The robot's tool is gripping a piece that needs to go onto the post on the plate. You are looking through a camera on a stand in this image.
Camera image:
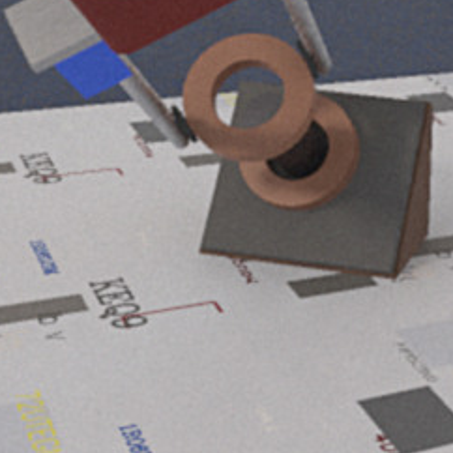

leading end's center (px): (252, 101)
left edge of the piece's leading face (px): (188, 101)
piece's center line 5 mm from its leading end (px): (249, 97)
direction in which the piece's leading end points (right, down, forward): [-0.01, 0.32, 0.95]
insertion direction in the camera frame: [0.11, 0.33, 0.94]
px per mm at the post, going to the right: 2.4
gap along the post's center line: 0.30 cm
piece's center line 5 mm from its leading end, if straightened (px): (248, 97)
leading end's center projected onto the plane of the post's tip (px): (254, 103)
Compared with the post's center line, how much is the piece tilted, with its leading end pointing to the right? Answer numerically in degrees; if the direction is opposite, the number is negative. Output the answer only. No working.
-6
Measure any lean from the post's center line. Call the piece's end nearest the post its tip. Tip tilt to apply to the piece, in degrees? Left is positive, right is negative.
-6°
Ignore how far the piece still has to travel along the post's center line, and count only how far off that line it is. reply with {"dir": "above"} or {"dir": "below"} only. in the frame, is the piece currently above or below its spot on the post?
{"dir": "above"}
